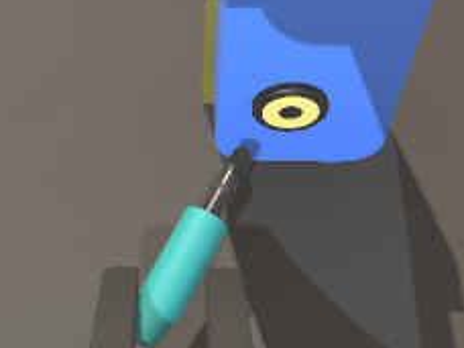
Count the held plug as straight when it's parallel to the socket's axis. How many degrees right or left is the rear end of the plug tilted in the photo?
29° left.
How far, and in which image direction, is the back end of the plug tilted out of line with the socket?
29° to the left
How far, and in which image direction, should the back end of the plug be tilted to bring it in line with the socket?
29° to the right
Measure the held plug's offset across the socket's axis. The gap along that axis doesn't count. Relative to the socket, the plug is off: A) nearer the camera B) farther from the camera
B
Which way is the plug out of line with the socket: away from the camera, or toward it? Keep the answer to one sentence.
It is out of line away from the camera.
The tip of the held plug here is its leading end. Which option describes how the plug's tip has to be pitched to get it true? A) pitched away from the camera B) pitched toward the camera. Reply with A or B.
A
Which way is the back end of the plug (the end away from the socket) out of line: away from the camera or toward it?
Away from the camera
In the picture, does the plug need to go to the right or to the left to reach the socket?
It needs to go to the right.
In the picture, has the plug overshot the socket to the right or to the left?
It has overshot to the left.
